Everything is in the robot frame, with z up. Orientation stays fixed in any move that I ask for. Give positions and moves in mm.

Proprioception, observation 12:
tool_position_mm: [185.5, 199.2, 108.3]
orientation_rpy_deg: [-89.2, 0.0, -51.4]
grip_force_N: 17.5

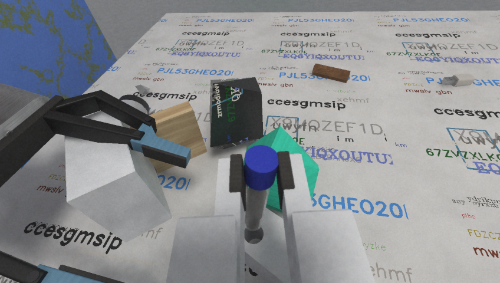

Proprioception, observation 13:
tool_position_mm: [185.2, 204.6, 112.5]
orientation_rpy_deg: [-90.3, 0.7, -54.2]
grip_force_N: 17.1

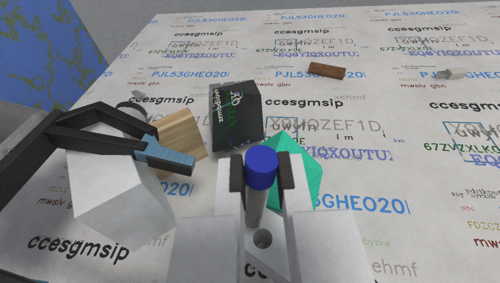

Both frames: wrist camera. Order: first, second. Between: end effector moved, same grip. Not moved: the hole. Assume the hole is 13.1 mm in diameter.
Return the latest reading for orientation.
[-90.3, 0.7, -54.2]

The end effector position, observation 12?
[185.5, 199.2, 108.3]

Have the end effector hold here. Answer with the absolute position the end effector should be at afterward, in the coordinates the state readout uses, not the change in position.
[185.2, 204.6, 112.5]
